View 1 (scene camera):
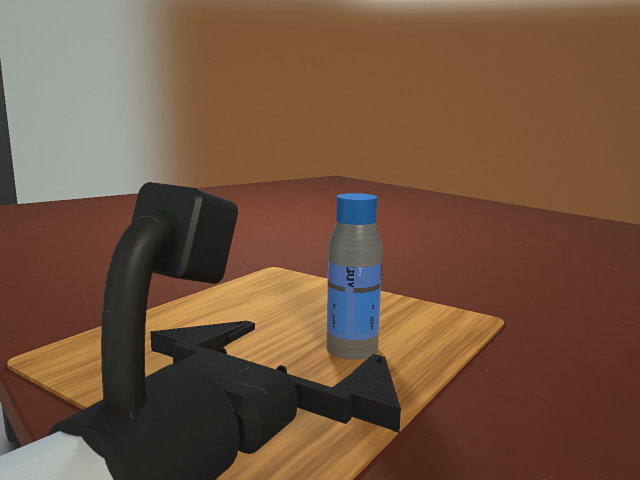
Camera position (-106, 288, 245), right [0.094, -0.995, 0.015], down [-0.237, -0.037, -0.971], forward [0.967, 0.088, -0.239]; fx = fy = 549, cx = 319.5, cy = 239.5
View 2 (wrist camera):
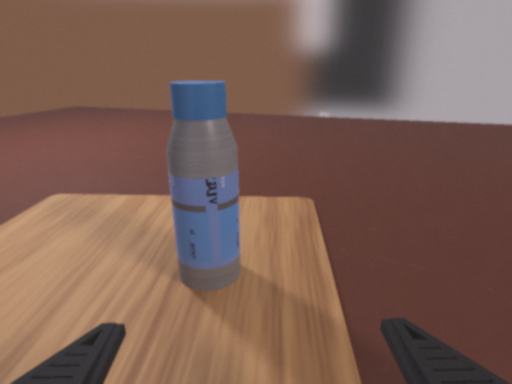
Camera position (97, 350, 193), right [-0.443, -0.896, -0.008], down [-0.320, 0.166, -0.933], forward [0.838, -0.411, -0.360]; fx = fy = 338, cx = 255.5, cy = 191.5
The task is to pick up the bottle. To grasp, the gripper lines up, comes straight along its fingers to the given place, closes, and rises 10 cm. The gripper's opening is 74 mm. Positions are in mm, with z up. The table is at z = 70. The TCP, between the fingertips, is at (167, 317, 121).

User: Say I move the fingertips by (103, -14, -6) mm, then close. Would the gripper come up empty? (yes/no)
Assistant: no

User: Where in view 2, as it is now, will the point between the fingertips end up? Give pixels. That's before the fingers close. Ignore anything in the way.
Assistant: (196, 208)

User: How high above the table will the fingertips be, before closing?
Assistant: 45 mm
